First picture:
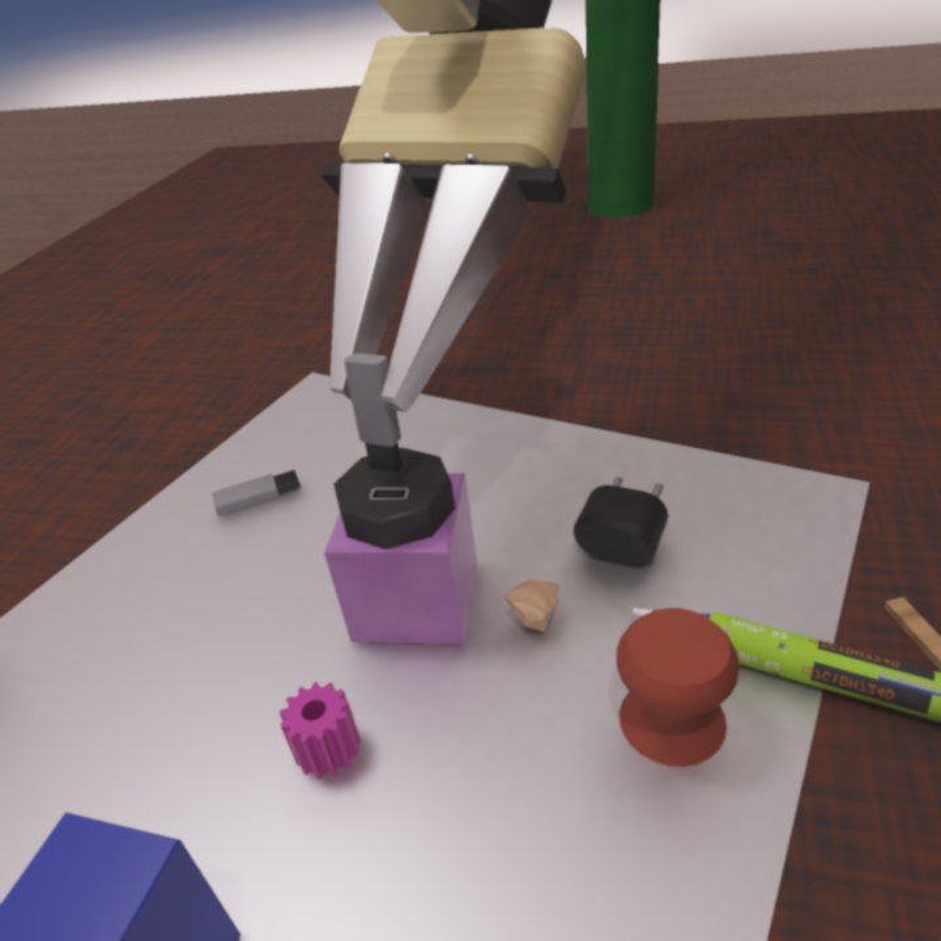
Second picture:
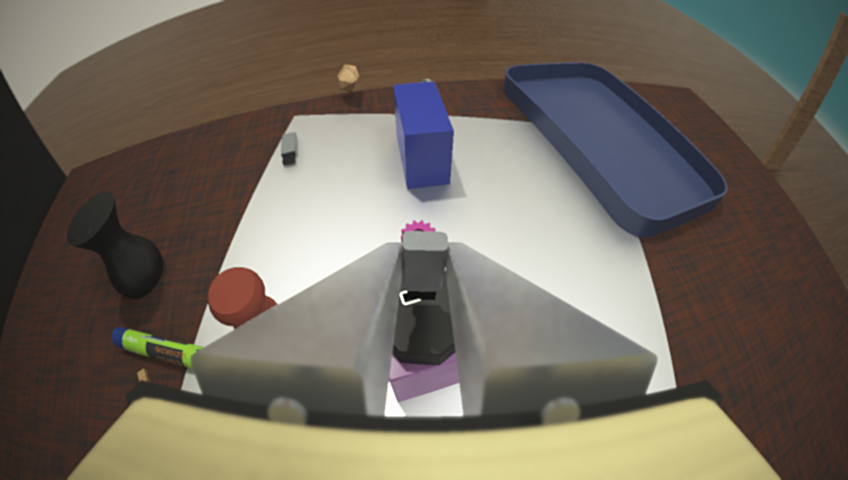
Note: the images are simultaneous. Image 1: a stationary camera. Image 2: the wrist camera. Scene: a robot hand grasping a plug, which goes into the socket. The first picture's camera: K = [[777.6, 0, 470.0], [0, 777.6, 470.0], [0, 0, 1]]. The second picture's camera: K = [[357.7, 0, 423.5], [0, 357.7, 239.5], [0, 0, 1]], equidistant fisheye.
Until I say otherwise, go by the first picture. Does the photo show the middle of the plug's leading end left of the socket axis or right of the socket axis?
right
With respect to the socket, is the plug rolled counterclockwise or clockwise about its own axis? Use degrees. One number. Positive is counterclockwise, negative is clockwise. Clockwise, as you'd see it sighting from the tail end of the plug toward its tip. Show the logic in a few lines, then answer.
Across its tip, its midline runs from [372, 465] to [400, 470]
Matched to the socket, that would run from [370, 468] to [401, 467]
So it's rolled about 18° clockwise
So: -18
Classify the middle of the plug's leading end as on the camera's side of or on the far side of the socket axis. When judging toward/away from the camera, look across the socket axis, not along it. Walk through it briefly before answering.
The first picture: tip at [386, 467], socket at [389, 493]
The second picture: tip at [421, 295], socket at [416, 294]
Let g be the gap along the axis, d the offset away from the first picture's camera, and s the offset to the right in the first picture
s ≈ 0.9 mm
In the first picture it looks 9.7 mm out along the axis: 0.8 g + 0.6 d = 9.7
In the second picture it looks -0.2 mm out along the axis: 0.47 g - 0.73 d - 0.5 s = -0.2
Solving: g = 8.3 mm, d = 5.0 mm
So: far side
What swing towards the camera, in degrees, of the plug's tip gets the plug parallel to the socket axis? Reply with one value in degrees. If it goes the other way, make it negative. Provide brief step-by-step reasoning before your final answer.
If it were straight, the plug would be seen about 55° from end-on
It's seen about 60° from end-on
Its tail end leans 60 - 55 = 5° away from the camera, so its tip points towards the camera
So: -5
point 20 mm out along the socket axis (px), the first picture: [379, 450]
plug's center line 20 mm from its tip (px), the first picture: [376, 420]
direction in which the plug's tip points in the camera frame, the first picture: [0.11, 0.85, 0.52]
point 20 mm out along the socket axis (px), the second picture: [415, 271]
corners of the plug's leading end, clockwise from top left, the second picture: [407, 290], [435, 290], [435, 300], [407, 299]
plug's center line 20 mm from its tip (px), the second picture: [422, 274]
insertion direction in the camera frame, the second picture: [0.00, 0.60, 0.80]
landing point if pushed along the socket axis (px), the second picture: [421, 303]
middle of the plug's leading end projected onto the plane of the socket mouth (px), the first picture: [389, 485]
